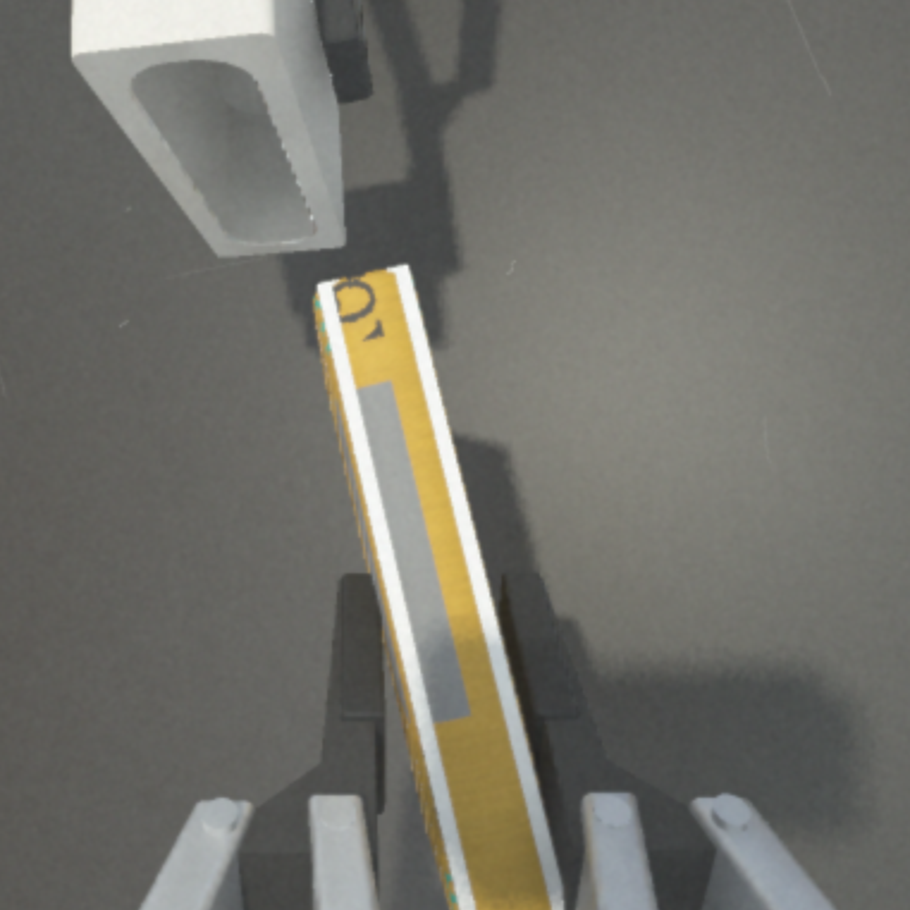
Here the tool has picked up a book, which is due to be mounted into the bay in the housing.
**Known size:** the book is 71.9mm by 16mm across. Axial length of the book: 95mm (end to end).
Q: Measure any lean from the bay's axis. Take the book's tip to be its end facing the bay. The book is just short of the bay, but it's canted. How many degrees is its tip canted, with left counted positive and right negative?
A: +10°
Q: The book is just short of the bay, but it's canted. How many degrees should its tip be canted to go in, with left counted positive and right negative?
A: -10°
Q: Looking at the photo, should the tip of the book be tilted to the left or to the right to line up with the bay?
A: To the right.
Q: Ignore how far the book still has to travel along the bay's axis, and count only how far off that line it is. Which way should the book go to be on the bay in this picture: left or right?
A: left
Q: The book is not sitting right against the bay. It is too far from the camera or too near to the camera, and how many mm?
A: Too far from the camera, by 7.6 mm.
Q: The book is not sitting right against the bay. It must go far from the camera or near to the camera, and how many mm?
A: Near to the camera, by 7.6 mm.
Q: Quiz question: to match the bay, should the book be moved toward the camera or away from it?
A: Toward it
